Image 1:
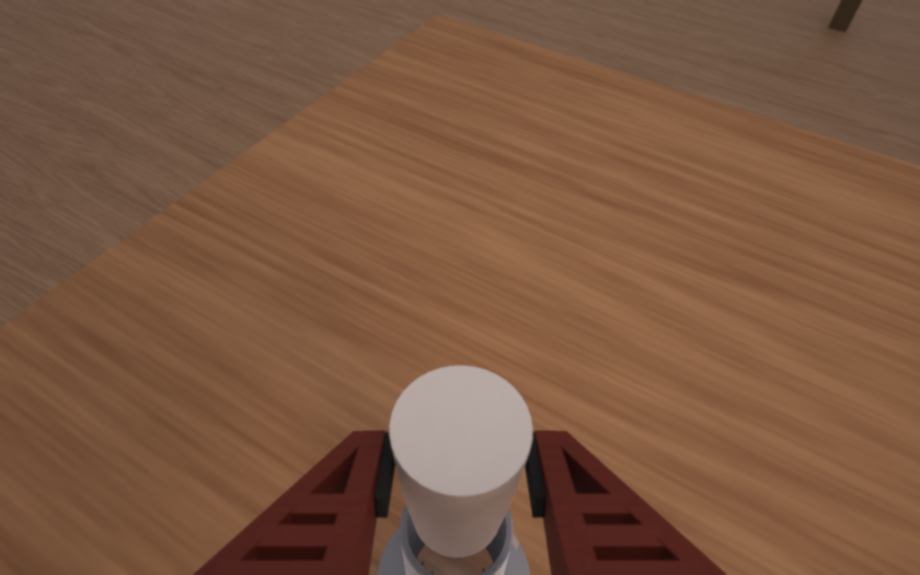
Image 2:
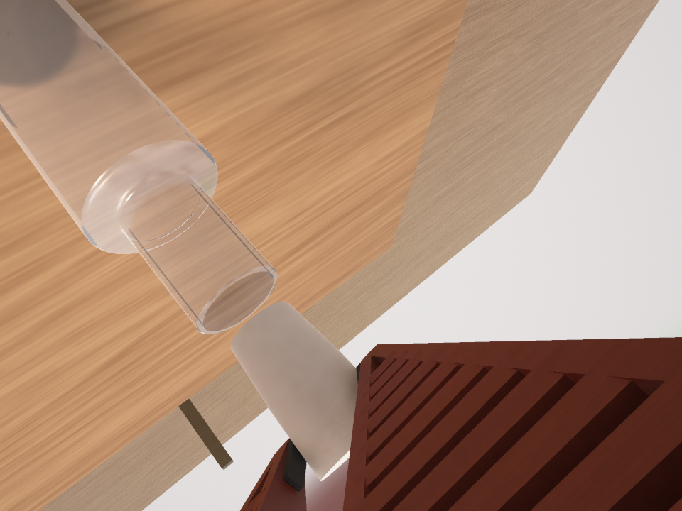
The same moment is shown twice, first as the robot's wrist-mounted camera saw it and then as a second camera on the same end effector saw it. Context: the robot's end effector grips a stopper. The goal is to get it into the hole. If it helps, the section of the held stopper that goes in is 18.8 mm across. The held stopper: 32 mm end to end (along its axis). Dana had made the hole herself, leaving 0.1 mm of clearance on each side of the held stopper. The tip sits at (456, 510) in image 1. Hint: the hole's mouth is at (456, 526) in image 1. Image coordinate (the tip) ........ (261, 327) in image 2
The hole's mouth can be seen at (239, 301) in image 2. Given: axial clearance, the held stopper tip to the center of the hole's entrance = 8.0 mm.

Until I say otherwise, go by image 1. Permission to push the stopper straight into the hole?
Yes. It's lined up and straight, so guide it straight in.
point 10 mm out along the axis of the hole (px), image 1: (457, 506)
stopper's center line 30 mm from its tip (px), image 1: (460, 433)
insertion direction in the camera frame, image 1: [-0.02, 0.65, 0.76]
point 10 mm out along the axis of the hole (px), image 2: (266, 334)
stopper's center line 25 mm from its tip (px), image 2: (335, 416)
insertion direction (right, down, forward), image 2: [-0.66, -0.67, 0.34]
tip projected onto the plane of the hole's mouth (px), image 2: (240, 301)
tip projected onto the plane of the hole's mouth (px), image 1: (456, 526)
